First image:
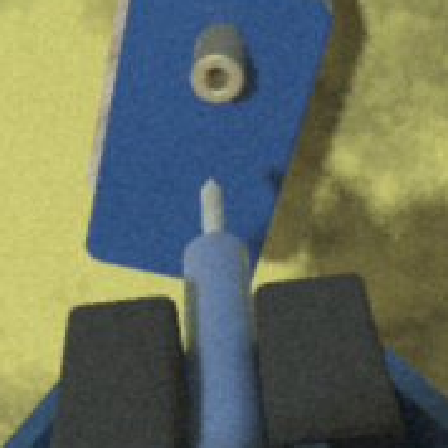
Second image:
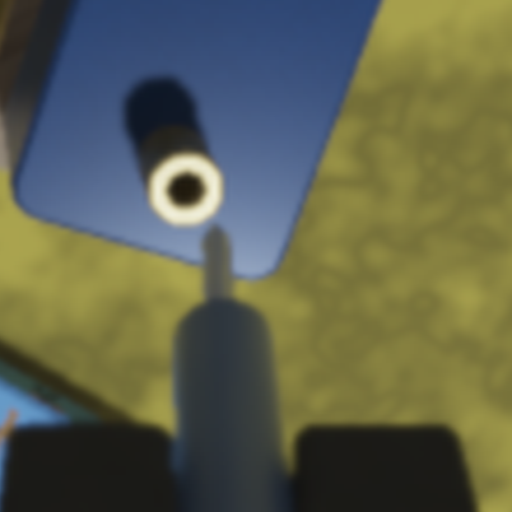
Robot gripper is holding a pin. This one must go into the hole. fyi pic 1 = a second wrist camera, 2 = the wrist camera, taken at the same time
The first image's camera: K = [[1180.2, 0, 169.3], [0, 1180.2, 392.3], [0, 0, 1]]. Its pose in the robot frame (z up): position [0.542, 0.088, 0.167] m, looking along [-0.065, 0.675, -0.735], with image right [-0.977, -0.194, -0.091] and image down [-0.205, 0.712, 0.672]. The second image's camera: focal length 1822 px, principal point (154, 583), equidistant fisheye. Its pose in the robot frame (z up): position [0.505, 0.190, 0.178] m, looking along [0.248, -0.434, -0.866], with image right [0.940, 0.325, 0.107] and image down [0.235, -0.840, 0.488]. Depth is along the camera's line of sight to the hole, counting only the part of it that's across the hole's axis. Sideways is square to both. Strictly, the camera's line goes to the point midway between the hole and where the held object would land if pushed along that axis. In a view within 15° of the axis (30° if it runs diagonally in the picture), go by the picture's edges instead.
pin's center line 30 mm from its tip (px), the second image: (229, 442)
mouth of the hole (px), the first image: (216, 80)
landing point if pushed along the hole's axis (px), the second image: (184, 157)

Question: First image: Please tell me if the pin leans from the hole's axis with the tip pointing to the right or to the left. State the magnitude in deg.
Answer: left, 5°

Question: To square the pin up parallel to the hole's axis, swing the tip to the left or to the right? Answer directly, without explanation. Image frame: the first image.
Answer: right
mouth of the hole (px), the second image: (186, 190)
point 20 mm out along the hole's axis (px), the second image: (221, 273)
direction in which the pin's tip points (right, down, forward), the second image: [0.00, -0.58, 0.81]
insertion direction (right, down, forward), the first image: [0.09, -0.67, 0.74]
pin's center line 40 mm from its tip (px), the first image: (224, 393)
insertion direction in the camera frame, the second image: [-0.11, -0.49, 0.87]
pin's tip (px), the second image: (214, 224)
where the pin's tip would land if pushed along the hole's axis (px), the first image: (220, 101)
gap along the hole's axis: 17.4 mm

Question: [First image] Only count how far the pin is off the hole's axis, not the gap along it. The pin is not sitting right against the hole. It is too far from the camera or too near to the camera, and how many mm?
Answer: Too far from the camera, by 2.7 mm.

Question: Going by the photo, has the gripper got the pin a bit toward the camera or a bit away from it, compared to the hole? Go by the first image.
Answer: A bit away from the camera, 2.7 mm.
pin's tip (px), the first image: (210, 180)
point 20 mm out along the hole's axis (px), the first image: (204, 171)

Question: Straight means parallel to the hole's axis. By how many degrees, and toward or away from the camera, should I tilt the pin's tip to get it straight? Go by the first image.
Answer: 7 degrees, toward the camera.

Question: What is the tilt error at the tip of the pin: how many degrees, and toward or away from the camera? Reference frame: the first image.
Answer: 7° away from the camera
